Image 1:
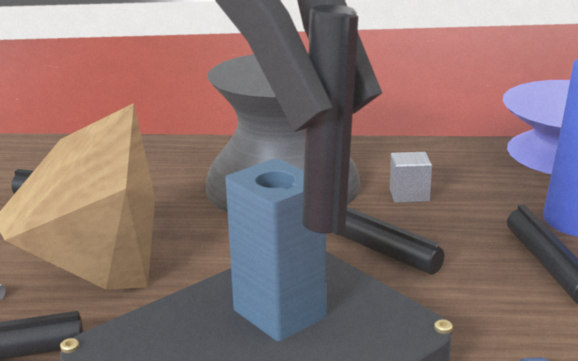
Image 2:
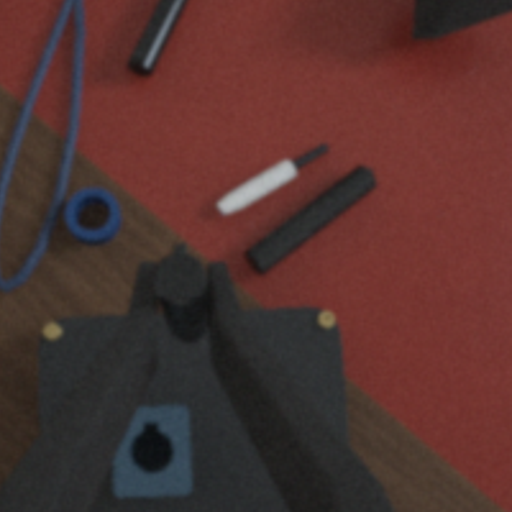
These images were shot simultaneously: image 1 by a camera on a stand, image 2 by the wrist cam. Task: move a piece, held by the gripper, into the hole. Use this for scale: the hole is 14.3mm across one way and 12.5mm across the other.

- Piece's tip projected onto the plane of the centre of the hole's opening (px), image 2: [188, 324]
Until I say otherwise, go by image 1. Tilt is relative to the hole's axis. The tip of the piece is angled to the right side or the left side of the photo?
It is angled to the left side.
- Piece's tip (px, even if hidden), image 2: [188, 323]
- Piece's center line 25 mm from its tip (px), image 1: [327, 139]
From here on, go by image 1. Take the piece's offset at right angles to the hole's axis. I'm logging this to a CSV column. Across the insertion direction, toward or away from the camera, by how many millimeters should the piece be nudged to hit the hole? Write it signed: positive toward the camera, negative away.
-35.3
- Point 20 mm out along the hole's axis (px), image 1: [273, 120]
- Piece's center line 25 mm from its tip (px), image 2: [185, 307]
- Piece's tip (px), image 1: [322, 224]
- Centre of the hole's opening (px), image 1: [275, 179]
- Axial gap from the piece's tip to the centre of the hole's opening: 2.6 mm
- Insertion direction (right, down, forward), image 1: [0.02, 0.90, 0.43]
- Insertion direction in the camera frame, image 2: [0.00, 0.26, 0.97]
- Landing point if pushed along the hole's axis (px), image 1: [322, 233]
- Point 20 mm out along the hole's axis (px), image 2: [150, 451]
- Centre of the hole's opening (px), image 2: [151, 451]
